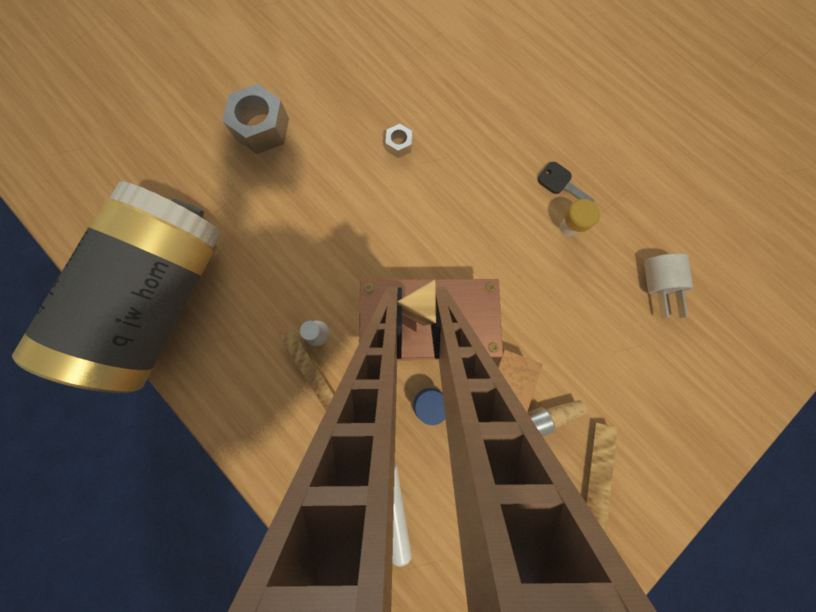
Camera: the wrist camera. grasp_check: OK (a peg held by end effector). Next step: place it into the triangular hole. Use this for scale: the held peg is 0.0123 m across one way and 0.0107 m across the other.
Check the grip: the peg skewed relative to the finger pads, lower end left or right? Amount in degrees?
0°
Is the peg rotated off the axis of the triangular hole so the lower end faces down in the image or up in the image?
up
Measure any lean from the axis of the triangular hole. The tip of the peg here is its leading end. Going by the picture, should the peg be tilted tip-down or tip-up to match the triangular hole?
tip-down
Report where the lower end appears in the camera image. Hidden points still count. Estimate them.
[416, 314]
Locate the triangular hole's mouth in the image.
[408, 319]
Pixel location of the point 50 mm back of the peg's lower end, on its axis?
[418, 308]
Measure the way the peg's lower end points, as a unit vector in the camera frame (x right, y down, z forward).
[0.00, 0.06, 1.00]
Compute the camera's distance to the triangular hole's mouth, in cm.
22.3 cm
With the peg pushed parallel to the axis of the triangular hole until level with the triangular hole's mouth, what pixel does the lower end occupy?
[414, 322]
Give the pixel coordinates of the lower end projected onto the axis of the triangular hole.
[409, 310]
